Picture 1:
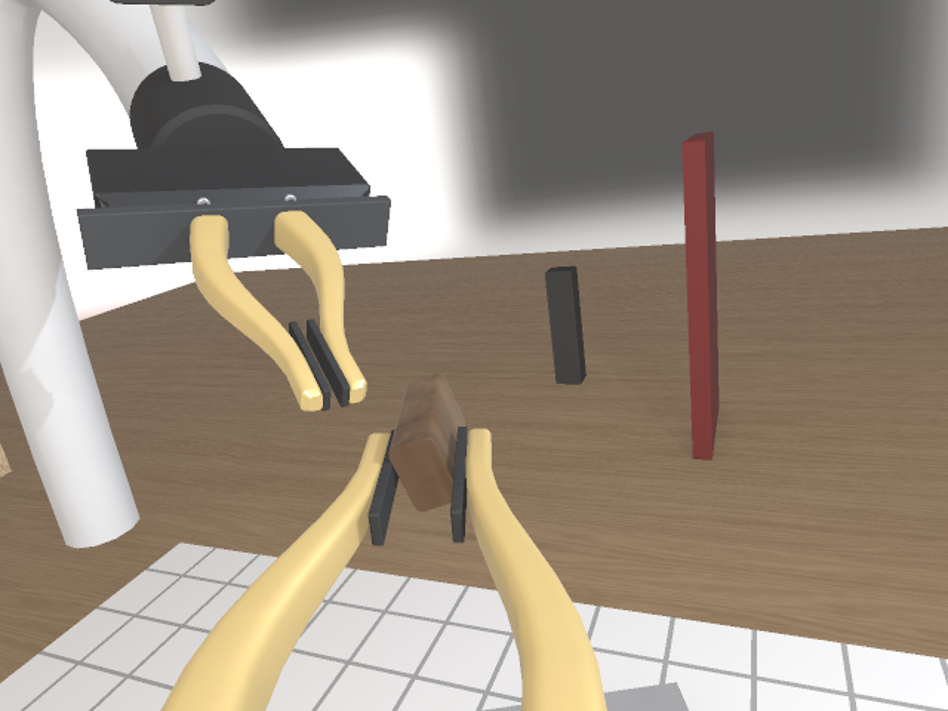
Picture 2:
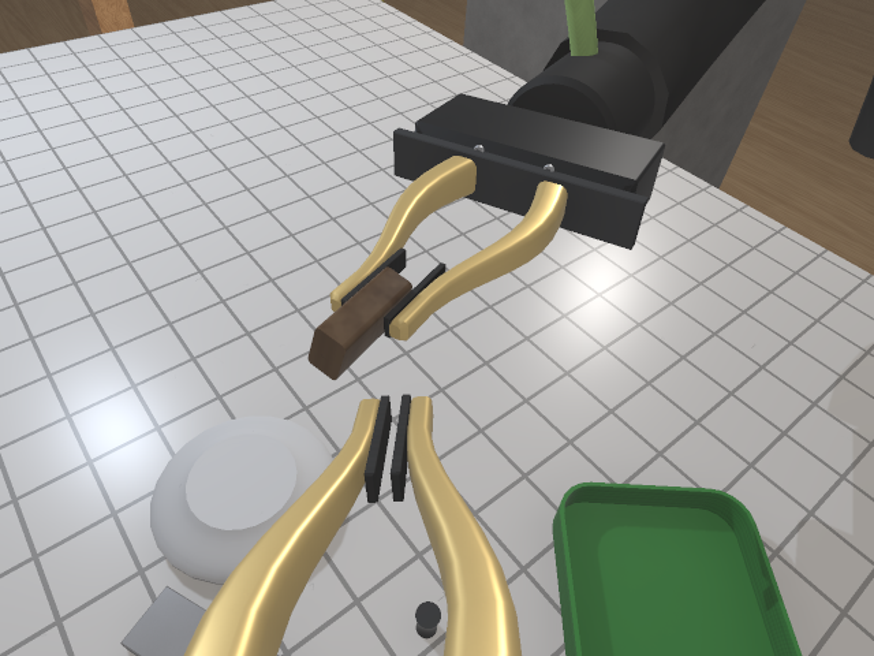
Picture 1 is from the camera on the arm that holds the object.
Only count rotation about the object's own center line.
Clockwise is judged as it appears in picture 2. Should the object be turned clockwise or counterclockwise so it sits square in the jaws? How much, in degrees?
19 degrees counterclockwise
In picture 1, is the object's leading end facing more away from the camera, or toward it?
away
